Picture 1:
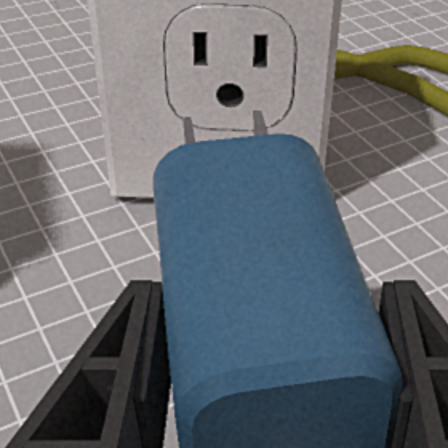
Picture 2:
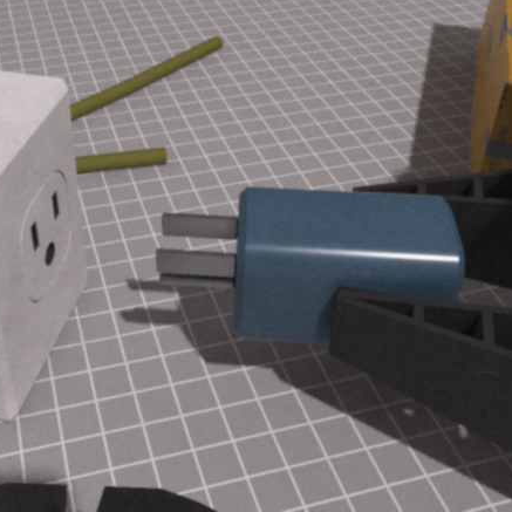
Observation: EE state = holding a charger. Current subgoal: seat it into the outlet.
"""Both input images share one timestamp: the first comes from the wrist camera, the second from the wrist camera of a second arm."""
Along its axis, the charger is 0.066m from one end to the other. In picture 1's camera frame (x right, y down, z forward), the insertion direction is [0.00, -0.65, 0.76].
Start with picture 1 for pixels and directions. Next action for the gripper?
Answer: Tilt the charger's tail end 10 degrees to the left, pivoting on its tip. Roll it 2 degrees clockwise, as seen from its tail end. Then push it straight in.
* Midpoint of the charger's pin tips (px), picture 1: (223, 150)
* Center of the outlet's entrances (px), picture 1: (230, 71)
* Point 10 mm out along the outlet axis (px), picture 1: (228, 95)
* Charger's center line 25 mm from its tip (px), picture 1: (243, 237)
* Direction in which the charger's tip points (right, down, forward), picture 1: [-0.17, -0.64, 0.75]
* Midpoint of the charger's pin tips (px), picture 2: (159, 257)
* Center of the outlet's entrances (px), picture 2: (47, 236)
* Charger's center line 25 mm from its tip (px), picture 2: (263, 263)
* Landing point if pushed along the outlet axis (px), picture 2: (47, 236)
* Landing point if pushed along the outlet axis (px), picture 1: (230, 72)
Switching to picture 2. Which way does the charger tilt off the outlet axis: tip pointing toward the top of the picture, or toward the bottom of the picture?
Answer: Down
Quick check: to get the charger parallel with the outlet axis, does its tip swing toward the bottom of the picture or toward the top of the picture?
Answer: Up
